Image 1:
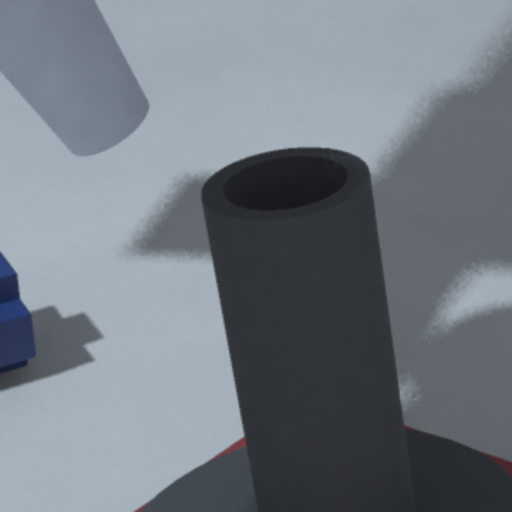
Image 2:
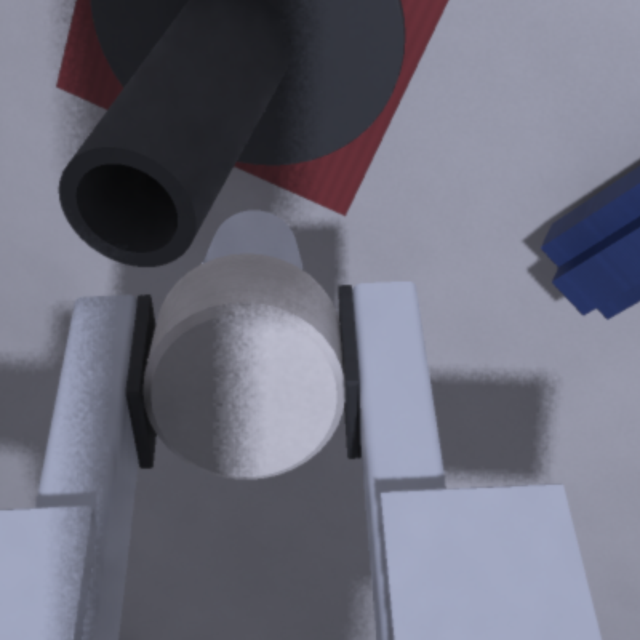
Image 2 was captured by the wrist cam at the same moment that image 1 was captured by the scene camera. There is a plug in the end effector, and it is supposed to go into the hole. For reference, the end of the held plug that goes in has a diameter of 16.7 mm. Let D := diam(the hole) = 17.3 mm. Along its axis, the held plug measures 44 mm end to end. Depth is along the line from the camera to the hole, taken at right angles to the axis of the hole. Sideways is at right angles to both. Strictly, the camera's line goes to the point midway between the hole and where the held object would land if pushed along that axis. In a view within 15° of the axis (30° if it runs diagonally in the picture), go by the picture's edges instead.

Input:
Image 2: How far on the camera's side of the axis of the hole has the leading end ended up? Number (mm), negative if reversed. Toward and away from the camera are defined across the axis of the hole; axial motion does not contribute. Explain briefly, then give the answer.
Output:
Image 2: leading end at (254, 250), hole at (126, 209)
Image 1: leading end at (108, 125), hole at (285, 182)
Let g be the gap along the axis, d the offset away from image 2's camera, and s the offset to the right in image 2
s ≈ 20.1 mm
In image 2 it looks -5.0 mm out along the axis: 0.68 g + 0.73 d - 0.06 s = -5.0
In image 1 it looks -22.7 mm across the axis (right is positive): 0.8 d - 0.59 s = -22.7
Solving: g = 9.0 mm, d = -13.6 mm
Answer: +13.6
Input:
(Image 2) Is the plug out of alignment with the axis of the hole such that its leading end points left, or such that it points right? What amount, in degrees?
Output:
left, 6°
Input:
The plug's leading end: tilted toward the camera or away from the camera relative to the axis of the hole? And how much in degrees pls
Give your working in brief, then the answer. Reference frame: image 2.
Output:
Leading end at (254, 250)
30 mm back along its center line: (248, 341)
If it were straight, that would be at (188, 387)
The difference has a component of 56.9 px toward the camera
At about 5.39 px/mm, that's 56.9 / 5.39 = 10.6 mm
Its tail end leans asin(10.6 / 30) = 21° that way, so its leading end points away from the camera
Answer: away, 21°
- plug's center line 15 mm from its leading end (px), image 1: (49, 40)
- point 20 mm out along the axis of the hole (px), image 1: (263, 45)
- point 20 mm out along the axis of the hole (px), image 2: (77, 286)
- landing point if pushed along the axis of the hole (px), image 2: (270, 216)
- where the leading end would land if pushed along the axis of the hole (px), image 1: (120, 182)
